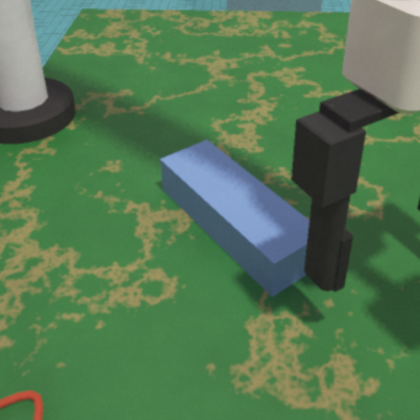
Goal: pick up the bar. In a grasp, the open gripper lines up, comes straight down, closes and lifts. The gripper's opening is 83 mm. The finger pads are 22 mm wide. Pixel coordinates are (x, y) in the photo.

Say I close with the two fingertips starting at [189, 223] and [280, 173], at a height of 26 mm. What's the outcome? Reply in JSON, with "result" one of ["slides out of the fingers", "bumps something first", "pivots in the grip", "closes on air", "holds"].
{"result": "holds"}
